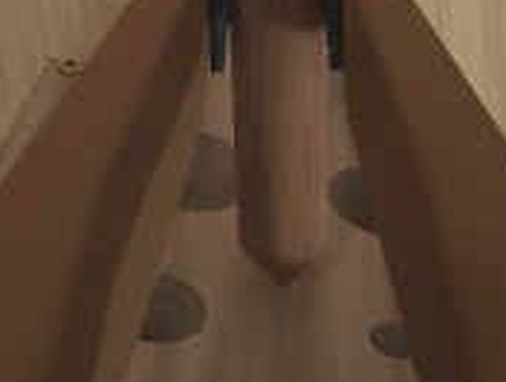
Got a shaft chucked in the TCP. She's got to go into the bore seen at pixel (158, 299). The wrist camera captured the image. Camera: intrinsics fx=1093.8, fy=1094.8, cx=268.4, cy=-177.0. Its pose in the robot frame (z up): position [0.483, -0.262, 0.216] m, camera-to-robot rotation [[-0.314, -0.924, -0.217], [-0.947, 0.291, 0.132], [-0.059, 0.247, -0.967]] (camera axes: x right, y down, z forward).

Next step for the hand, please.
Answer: Tilt the shaft's back end 10 degrees right and 4 degrees away from the camera, pivoting on its tip. Move the shaft 18.8 mm left and 7.8 mm towards the camera. Then guide it straight in.

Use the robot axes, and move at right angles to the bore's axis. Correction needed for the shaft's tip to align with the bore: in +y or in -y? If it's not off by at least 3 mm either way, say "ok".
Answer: +y

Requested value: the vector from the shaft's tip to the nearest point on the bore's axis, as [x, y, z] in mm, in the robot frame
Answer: [8.5, 16.8, 7.6]

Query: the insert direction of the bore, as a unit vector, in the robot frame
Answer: [-0.89, 0.45, 0.00]

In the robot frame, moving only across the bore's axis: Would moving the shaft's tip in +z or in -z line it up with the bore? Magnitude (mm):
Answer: +z, 7.6 mm

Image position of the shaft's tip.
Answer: [284, 278]

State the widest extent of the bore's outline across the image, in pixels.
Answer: 101 px

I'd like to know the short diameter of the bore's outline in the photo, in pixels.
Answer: 69 px

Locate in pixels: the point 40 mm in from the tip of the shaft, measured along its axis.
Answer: [278, 55]

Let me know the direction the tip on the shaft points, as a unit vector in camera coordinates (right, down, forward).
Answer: [0.03, 0.95, 0.32]

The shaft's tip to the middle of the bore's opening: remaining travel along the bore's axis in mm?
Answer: 1.6 mm

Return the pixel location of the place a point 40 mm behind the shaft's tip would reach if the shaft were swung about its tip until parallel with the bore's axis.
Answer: [325, 49]

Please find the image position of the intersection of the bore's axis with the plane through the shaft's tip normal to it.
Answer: [159, 290]
